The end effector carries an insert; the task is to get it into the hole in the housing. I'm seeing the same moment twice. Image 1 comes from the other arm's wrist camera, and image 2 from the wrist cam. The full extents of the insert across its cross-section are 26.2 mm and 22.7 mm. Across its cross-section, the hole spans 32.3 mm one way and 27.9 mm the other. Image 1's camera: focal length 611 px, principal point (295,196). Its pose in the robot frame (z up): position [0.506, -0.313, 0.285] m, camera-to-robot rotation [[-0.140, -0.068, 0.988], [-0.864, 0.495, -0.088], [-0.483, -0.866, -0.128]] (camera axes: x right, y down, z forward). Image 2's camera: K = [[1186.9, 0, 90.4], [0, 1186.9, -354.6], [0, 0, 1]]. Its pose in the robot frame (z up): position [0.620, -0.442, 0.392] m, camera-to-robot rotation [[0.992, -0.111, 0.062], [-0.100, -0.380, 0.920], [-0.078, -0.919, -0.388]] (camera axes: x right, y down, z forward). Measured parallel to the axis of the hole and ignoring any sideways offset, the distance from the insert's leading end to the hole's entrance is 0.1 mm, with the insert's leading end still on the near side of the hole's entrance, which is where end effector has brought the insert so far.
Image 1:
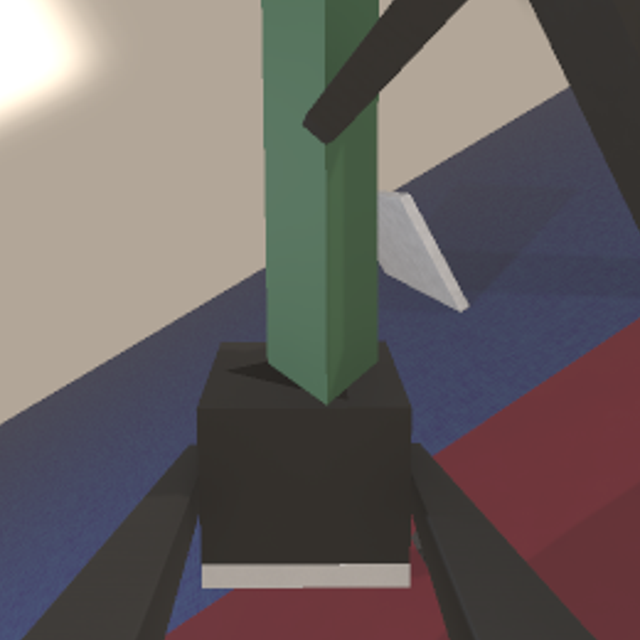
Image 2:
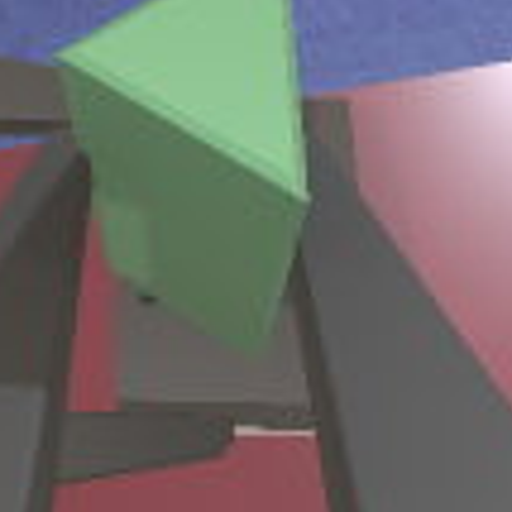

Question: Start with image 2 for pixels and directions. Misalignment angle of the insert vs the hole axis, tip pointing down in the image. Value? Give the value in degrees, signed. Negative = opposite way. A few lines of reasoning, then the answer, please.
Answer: Tip at (205,270)
50 mm back along its center line: (209,183)
If it were straight, that would be at (209,183)
The difference has a component of 0.0 px up in the image
At about 8.63 px/mm, that's 0.0 / 8.63 = 0.0 mm
Its rear end leans asin(0.0 / 50) = 0° that way
Answer: 0
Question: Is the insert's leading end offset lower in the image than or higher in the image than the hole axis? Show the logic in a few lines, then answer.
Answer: Tip at (205,270), hole at (239,238)
Gap along the axis ≈ 0.1 mm
Pushed straight in, it lands at (205,270)
Its miss has a component of 31.3 px down in the image
Scale that way ≈ 7.01 px/mm
Offset = 31.3 / 7.01 = 4.5 mm
Answer: Lower
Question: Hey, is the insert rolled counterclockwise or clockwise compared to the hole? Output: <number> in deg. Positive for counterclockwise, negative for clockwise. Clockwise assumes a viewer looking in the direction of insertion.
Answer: -30
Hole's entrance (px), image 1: (303,370)
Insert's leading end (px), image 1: (323,379)
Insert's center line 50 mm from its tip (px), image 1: (322,158)
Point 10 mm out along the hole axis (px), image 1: (303,329)
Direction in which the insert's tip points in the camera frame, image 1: [0.01, 0.99, 0.12]
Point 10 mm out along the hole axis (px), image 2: (241,223)
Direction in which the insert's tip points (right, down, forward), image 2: [0.07, 0.63, 0.78]
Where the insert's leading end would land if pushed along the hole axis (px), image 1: (323,379)
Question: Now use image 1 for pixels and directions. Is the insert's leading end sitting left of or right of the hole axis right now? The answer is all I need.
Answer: Right
